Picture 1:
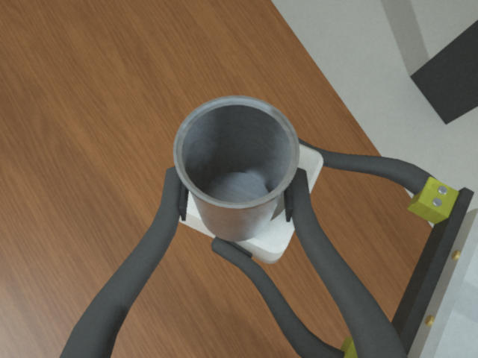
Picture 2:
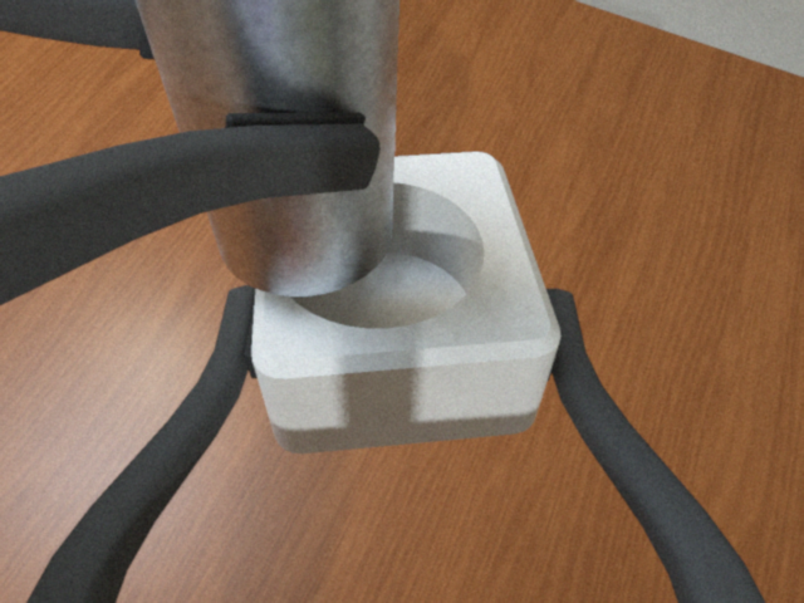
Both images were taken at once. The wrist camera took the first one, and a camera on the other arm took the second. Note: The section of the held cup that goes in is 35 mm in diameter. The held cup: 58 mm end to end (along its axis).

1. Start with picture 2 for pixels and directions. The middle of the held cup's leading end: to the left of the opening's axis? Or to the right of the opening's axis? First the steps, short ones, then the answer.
Leading end at [306, 232], opening at [378, 247]
Gap along the axis ≈ 6.4 mm
Pushed straight in, it lands at [309, 255]
Its miss has a component of 69.5 px left
Scale that way ≈ 4.71 px/mm
Offset = 69.5 / 4.71 = 14.8 mm
Answer: Left
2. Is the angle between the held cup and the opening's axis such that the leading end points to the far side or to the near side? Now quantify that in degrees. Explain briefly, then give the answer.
Leading end at [306, 232]
30 mm back along its center line: [287, 100]
If it were straight, that would be at [287, 100]
The difference has a component of 0.0 px to the near side
At about 3.16 px/mm, that's 0.0 / 3.16 = 0.0 mm
Its back end leans asin(0.0 / 30) = 0° that way
Answer: 0 degrees
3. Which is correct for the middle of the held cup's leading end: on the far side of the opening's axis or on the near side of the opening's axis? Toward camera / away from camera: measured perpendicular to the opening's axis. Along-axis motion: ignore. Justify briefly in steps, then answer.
Picture 2: leading end at [306, 232], opening at [378, 247]
Picture 1: leading end at [236, 205], opening at [247, 183]
Let g be the gap along the axis, d the offset away from picture 2's camera, and s the offset to the right in picture 2
s ≈ -14.8 mm
In picture 2 it looks 3.3 mm out along the axis: 0.73 g + 0.69 d + 0.05 s = 3.3
In picture 1 it looks -4.3 mm across the axis (right is positive): -0.94 d + 0.35 s = -4.3
Solving: g = 6.4 mm, d = -0.9 mm
Answer: Near side
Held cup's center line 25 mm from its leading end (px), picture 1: [236, 185]
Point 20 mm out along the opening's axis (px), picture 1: [248, 166]
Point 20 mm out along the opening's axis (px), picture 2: [376, 170]
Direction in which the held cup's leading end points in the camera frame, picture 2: [-0.01, 0.66, 0.75]
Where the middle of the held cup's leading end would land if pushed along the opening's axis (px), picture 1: [236, 209]
